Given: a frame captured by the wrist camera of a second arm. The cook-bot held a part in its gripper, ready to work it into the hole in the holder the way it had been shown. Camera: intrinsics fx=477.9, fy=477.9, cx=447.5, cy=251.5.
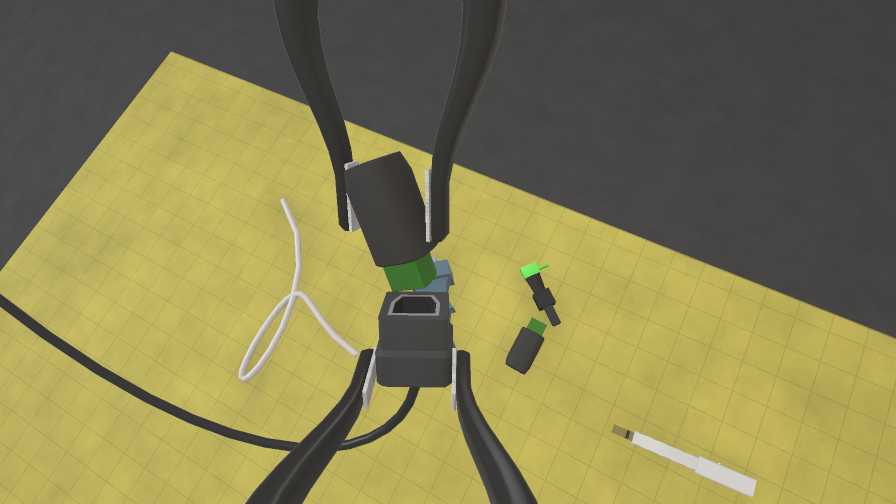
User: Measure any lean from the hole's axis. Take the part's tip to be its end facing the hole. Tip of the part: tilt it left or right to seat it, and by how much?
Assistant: Left by 18°
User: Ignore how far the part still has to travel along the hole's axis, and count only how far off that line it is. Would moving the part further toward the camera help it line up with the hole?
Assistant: Yes
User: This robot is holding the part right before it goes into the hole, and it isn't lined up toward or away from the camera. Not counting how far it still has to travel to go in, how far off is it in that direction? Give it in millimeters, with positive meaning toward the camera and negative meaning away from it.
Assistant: -5.6 mm
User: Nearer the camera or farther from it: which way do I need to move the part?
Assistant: Nearer the camera.
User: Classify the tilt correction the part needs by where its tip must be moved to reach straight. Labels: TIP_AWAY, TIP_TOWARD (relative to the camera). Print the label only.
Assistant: TIP_AWAY
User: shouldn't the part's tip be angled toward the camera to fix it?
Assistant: no
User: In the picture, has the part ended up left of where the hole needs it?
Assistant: No
